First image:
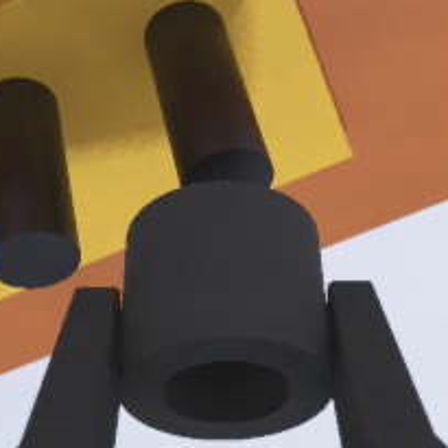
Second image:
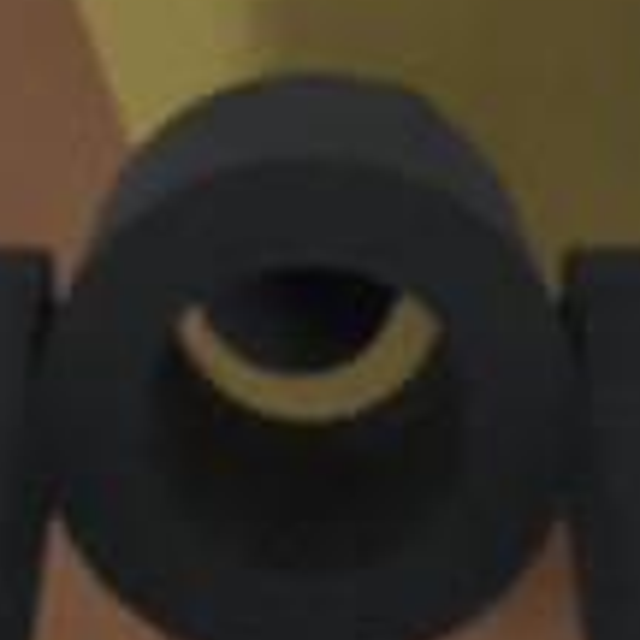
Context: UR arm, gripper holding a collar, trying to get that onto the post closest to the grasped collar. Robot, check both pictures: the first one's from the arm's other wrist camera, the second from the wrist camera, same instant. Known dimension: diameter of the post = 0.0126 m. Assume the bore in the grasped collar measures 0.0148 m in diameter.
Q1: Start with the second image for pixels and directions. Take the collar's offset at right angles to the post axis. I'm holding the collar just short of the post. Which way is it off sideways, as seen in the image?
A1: Right.
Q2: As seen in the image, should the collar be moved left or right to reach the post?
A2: Left
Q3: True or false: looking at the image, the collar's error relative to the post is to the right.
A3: True
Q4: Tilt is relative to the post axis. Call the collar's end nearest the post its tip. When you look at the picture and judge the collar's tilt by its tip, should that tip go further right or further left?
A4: The tip should go further right.
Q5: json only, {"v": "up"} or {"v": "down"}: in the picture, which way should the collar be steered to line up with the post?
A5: {"v": "down"}
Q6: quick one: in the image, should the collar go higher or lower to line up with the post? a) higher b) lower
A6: b
